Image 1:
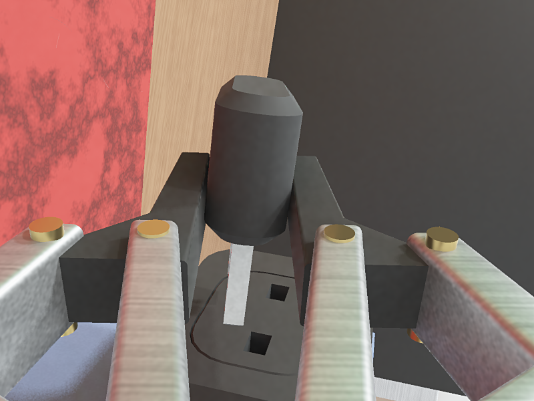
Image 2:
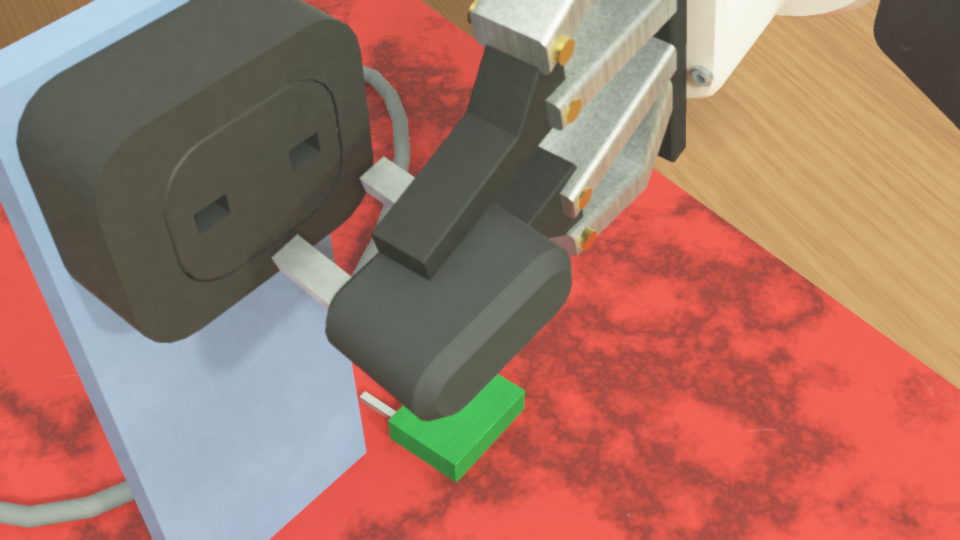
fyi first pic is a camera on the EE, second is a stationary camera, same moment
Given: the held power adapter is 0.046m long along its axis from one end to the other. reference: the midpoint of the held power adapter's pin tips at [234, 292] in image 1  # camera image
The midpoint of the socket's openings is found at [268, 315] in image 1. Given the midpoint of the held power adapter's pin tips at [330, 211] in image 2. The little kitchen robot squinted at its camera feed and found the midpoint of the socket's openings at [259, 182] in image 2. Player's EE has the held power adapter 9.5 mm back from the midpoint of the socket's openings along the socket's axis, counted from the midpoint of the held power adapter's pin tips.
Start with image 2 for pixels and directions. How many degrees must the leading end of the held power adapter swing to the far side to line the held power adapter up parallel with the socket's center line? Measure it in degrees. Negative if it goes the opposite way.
-4

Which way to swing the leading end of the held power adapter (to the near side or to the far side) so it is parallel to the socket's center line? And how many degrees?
4 degrees to the near side

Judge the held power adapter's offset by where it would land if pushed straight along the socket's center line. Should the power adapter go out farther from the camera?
No

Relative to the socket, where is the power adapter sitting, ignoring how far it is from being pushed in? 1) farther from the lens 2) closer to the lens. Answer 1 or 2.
1

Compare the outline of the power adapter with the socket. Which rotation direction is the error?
Counterclockwise

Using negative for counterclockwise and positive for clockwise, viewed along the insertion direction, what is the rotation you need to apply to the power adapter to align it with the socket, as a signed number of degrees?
+14°

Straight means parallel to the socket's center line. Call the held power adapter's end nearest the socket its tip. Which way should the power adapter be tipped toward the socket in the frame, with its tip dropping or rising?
dropping

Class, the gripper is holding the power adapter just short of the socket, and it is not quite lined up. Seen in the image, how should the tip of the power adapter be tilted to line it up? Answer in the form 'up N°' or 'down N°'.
down 3°
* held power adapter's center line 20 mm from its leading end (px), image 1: [245, 208]
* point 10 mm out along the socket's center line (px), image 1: [272, 279]
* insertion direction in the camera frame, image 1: [-0.08, 0.92, 0.38]
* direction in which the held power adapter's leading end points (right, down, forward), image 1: [-0.13, 0.94, 0.31]
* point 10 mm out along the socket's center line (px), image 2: [297, 206]
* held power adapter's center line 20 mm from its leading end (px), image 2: [401, 264]
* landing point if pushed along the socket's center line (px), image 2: [295, 188]
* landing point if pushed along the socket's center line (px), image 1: [232, 327]
